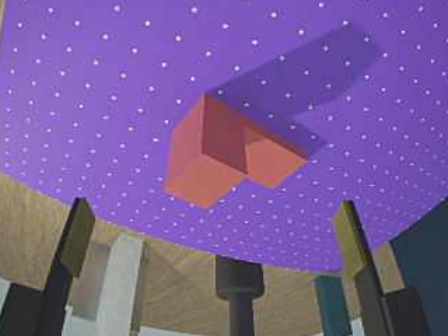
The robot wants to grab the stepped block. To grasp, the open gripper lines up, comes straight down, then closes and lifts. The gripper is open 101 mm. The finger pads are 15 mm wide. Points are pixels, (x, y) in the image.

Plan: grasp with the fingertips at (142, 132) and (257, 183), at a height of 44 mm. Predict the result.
It's held firmly, and lifts cleanly.
